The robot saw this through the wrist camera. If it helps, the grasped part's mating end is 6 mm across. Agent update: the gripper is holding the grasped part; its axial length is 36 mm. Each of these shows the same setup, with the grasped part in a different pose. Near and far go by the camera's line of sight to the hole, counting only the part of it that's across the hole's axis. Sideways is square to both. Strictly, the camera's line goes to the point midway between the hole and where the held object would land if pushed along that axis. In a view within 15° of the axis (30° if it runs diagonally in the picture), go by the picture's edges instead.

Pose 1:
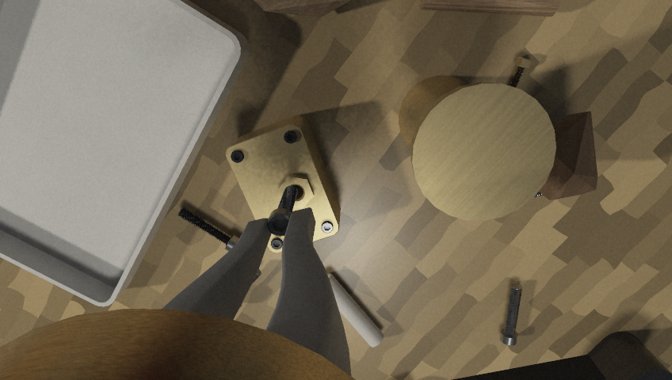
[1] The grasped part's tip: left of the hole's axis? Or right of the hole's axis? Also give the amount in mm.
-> left, 2 mm
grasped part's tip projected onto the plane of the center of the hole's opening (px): (293, 184)

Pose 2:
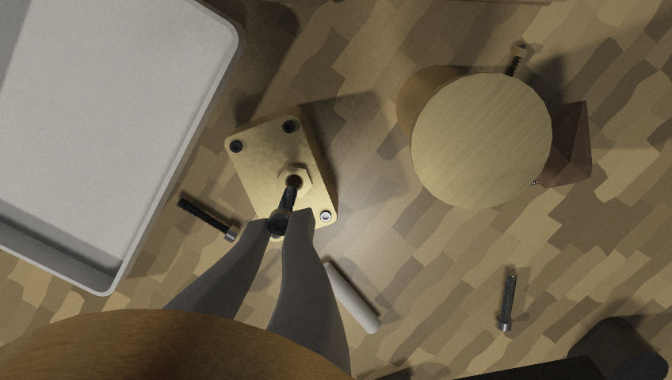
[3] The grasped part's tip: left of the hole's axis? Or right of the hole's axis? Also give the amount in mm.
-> 0 mm
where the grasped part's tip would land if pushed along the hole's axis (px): (294, 182)

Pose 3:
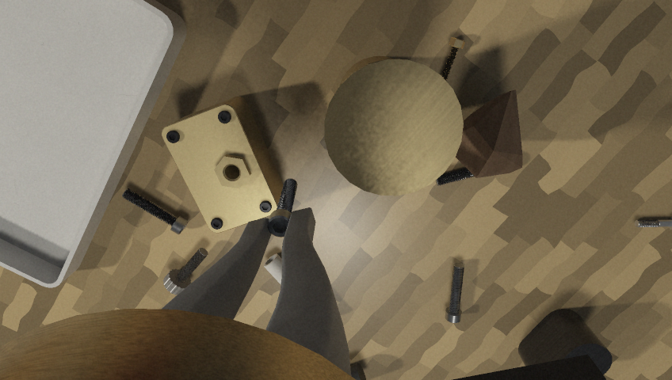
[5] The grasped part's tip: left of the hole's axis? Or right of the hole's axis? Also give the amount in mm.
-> right, 25 mm
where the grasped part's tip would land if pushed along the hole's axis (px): (294, 173)

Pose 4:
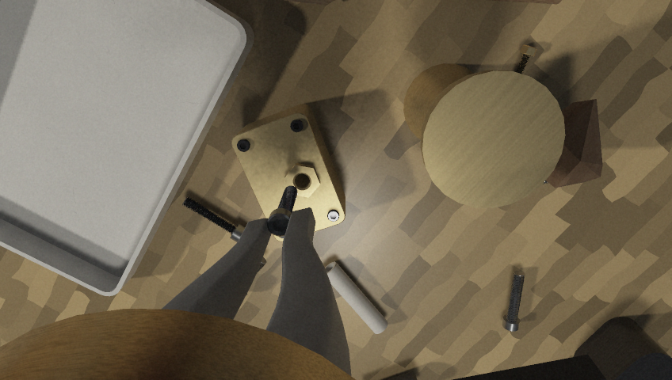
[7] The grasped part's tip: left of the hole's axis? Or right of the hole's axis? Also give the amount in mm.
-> left, 3 mm
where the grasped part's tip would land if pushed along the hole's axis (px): (294, 182)
